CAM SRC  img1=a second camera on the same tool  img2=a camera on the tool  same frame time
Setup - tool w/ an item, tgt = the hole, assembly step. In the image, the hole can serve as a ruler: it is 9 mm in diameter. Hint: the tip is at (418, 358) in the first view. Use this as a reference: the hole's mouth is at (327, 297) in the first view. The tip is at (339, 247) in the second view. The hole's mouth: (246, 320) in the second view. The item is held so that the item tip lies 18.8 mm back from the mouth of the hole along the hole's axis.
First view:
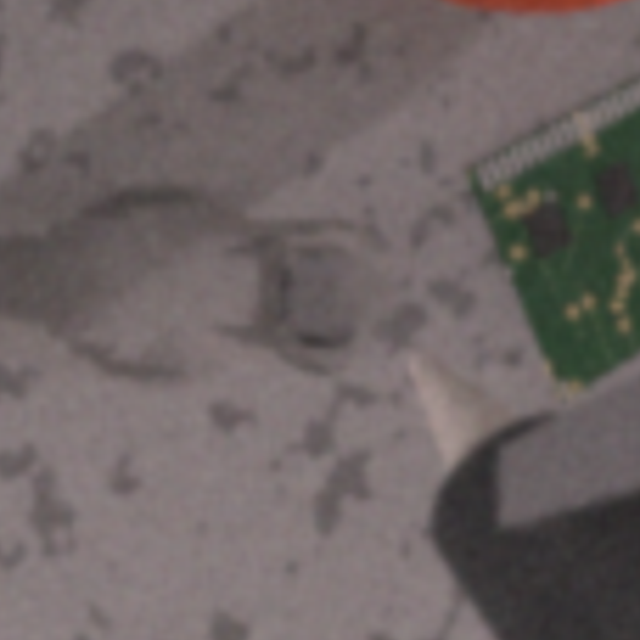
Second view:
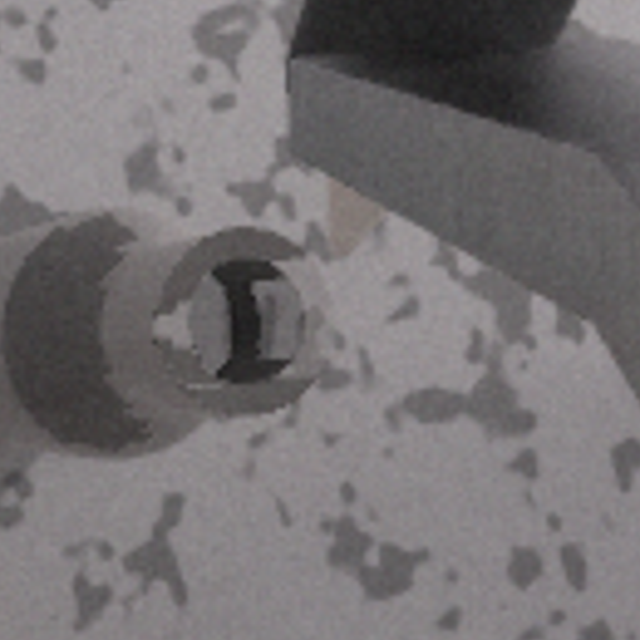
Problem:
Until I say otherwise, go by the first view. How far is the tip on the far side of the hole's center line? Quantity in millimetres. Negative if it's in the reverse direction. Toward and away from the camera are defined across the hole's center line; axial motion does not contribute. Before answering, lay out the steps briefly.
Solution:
The first view: tip at (418, 358), hole at (327, 297)
The second view: tip at (339, 247), hole at (246, 320)
Let g be the gap along the axis, d the offset away from the first view's camera, and s the offset downward in the first view
s ≈ 4.1 mm
In the first view it looks 7.3 mm out along the axis: 0.45 g + 0.89 d - 0.03 s = 7.3
In the second view it looks 6.4 mm out along the axis: 0.29 g - 0.96 d - 0.04 s = 6.4
Solving: g = 18.8 mm, d = -1.2 mm
Answer: -1.2
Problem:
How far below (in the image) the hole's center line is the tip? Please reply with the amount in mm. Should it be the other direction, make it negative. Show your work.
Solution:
Tip at (418, 358), hole at (327, 297)
Gap along the axis ≈ 18.8 mm
Pushed straight in, it lands at (309, 343)
Its miss has a component of 48.4 px toward the bottom of the picture
Scale that way ≈ 11.73 px/mm
Offset = 48.4 / 11.73 = 4.1 mm
Answer: 4.1
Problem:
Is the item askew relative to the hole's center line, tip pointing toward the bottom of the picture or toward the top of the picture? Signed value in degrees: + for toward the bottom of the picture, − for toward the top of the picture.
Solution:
-28
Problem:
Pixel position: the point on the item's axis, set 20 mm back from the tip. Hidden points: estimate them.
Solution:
(537, 514)
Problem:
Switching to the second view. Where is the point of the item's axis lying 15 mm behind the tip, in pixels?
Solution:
(390, 117)
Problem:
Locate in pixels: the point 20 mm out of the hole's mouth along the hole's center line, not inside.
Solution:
(337, 313)
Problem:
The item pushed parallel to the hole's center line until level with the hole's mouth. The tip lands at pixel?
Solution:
(255, 261)
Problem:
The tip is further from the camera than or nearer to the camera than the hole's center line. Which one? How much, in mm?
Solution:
Further, 1.2 mm
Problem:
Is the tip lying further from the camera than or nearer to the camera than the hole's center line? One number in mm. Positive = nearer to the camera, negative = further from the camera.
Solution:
-1.2
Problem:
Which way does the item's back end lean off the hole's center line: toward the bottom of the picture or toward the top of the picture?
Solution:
Up
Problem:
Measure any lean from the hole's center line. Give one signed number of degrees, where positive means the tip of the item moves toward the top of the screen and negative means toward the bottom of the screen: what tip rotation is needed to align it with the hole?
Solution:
28
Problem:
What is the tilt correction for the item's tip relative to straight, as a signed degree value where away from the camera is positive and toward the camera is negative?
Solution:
-2°
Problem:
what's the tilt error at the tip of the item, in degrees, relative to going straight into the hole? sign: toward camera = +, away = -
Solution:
-2°
